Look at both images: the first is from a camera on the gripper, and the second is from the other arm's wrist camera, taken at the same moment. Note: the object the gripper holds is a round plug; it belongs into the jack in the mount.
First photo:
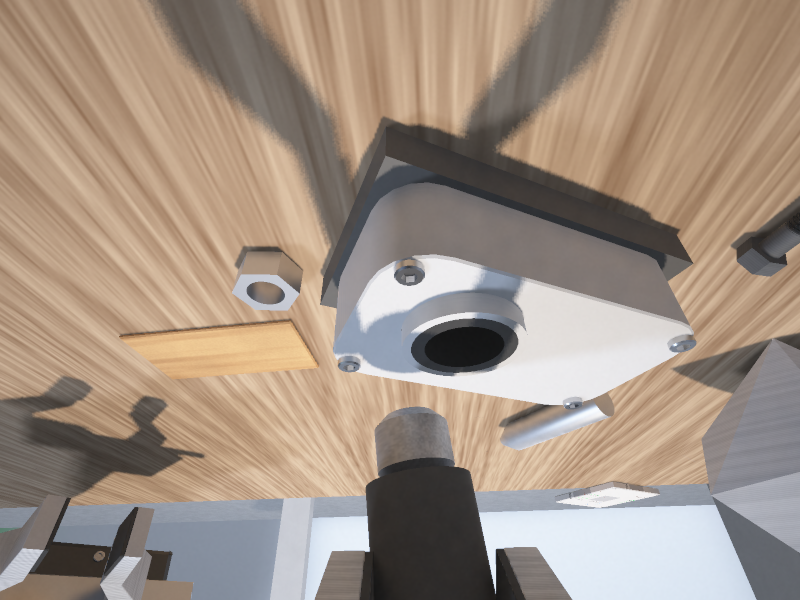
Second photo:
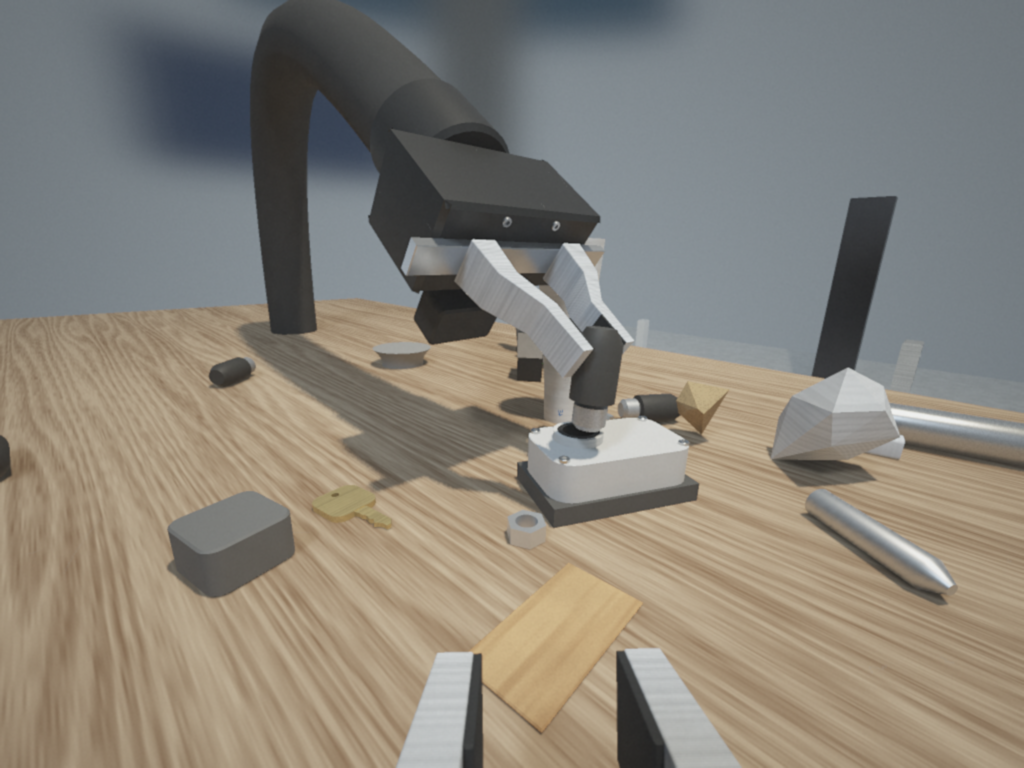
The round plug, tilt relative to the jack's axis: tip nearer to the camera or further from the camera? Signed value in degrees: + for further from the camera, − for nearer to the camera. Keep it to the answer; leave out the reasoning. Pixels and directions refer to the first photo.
-1

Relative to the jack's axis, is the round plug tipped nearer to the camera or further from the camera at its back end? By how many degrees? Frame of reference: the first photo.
1° further

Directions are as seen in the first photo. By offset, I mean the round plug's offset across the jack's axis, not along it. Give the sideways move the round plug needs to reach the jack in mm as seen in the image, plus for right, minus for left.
+13.0 mm

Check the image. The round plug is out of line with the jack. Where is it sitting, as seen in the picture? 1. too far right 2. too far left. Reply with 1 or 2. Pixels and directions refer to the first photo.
2

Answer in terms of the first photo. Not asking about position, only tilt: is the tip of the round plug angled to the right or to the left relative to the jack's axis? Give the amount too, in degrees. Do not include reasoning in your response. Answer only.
6° left

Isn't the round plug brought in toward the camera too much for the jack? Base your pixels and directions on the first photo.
No
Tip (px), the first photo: (409, 416)
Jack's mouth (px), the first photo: (464, 348)
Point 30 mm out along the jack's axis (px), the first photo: (483, 503)
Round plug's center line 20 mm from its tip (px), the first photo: (422, 513)
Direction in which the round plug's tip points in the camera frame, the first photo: [-0.12, -0.80, 0.59]
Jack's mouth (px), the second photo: (578, 430)
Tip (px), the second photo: (587, 427)
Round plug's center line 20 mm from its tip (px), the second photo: (593, 387)
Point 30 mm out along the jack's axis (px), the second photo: (582, 375)
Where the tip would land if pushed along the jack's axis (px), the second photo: (586, 445)
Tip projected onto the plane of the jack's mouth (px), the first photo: (408, 380)
